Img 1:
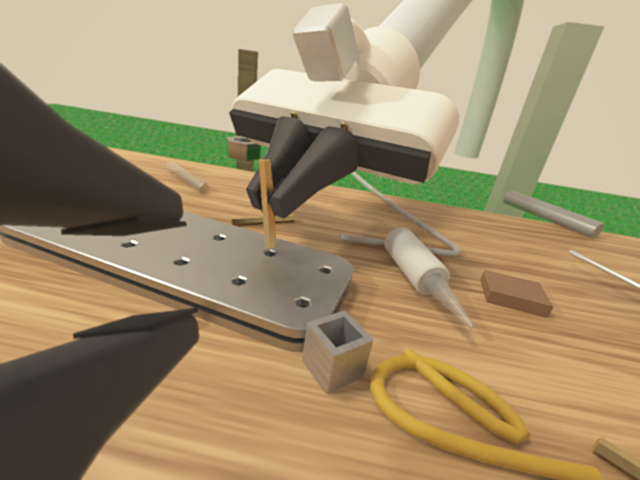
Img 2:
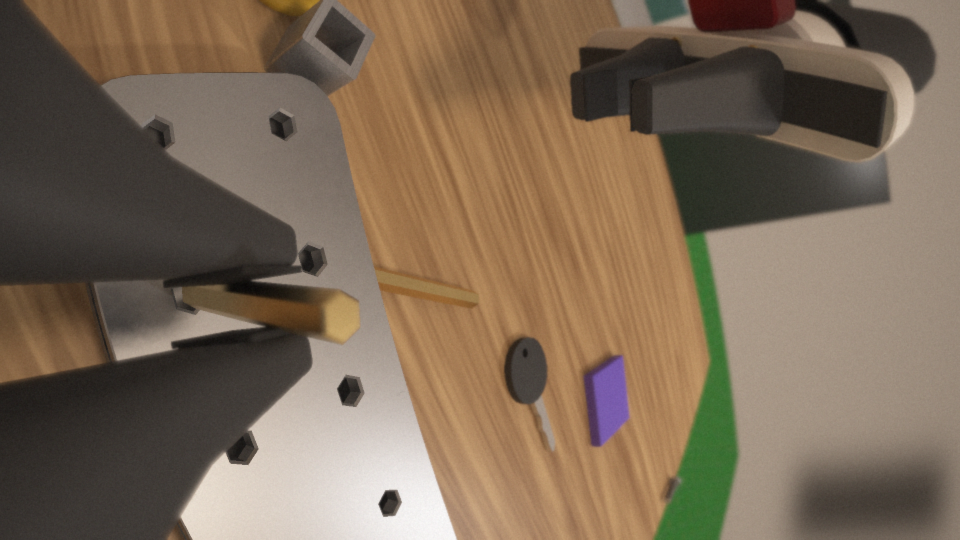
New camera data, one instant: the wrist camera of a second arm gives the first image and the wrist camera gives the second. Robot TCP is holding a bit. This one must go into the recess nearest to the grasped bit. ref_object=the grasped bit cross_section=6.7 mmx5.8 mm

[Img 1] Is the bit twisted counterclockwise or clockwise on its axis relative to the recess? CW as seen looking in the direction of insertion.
clockwise

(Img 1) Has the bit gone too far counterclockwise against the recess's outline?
No

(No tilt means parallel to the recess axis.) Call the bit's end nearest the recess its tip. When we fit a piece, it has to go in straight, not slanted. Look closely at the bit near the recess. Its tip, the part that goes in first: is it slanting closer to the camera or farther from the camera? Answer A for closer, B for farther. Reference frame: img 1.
A

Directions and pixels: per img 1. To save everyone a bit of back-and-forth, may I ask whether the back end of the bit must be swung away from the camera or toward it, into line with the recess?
Toward

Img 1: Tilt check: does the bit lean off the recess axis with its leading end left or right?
right

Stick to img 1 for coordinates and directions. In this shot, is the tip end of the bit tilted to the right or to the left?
It's tilted to the right.

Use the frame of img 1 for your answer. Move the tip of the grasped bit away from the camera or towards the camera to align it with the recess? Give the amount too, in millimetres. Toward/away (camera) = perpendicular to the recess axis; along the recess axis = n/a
towards, 0.1 mm
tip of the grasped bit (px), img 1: (270, 246)
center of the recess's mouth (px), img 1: (270, 252)
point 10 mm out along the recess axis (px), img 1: (271, 237)
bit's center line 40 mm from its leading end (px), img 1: (266, 176)
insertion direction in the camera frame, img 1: [-0.13, 0.89, 0.44]
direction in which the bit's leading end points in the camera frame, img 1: [0.00, 0.92, 0.39]
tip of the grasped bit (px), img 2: (194, 291)
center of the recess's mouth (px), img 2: (189, 293)
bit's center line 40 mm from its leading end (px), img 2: (302, 311)
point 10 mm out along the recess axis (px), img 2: (206, 289)
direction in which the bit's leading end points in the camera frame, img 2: [-0.81, -0.01, 0.58]
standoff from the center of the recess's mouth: 3.8 mm
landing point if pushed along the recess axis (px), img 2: (188, 293)
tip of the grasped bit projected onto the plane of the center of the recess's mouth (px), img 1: (270, 252)

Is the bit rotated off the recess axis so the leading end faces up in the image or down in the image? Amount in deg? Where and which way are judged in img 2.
up, 8 deg

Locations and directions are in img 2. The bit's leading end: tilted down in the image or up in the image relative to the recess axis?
up
